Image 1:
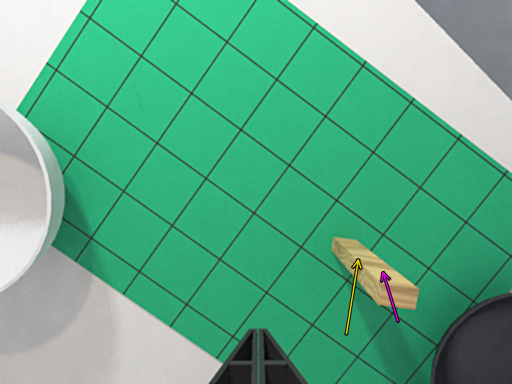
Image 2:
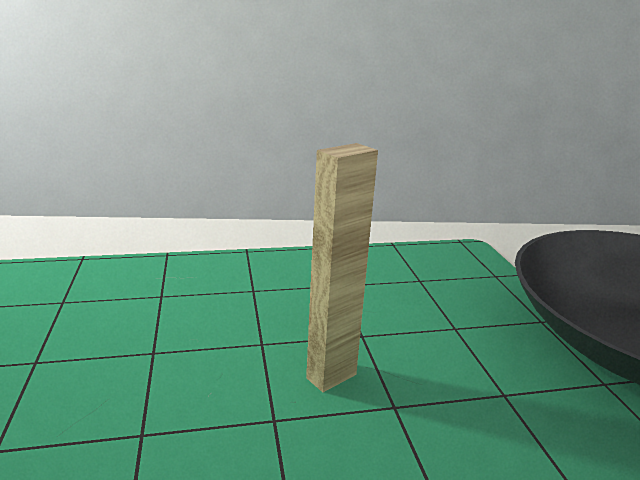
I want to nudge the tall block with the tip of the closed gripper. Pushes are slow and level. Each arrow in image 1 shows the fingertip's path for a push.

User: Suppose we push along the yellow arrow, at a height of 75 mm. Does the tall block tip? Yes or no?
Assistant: Yes
